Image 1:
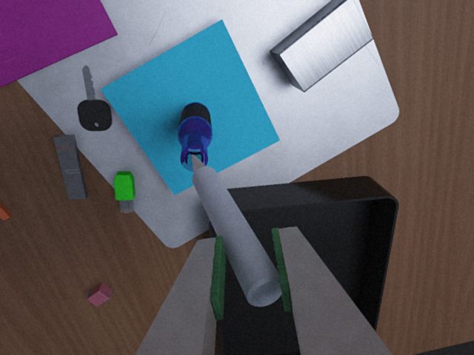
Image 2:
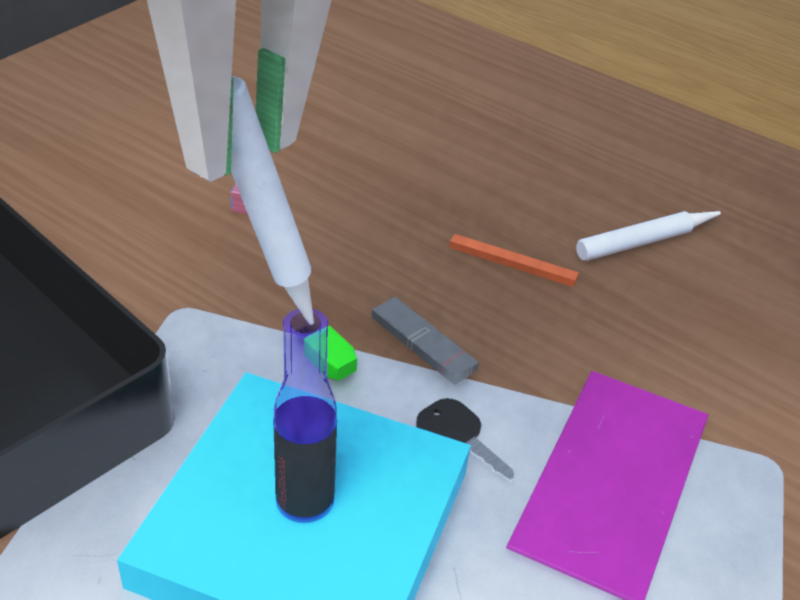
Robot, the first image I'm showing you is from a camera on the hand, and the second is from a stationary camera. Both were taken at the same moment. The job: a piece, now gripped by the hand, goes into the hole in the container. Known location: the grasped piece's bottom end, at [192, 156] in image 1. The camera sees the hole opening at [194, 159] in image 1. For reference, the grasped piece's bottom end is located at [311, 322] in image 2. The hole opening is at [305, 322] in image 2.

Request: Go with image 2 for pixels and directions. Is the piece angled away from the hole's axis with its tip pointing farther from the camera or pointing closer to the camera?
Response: Farther
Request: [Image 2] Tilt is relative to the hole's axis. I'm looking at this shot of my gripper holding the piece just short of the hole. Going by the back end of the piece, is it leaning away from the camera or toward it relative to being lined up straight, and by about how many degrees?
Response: Toward the camera, 4.1°
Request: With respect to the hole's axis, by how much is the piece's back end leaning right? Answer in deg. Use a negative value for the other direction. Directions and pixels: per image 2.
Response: -14.6
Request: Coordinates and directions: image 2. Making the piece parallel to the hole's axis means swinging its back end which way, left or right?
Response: Right
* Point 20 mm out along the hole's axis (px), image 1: [193, 173]
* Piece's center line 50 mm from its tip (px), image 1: [219, 205]
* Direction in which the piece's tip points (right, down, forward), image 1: [-0.34, -0.48, 0.81]
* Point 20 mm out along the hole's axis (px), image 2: [305, 279]
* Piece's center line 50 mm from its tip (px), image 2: [271, 217]
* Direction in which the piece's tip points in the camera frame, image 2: [0.19, 0.67, 0.72]
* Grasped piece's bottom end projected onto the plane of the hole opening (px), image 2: [311, 325]
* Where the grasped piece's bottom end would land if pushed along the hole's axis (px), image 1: [193, 155]
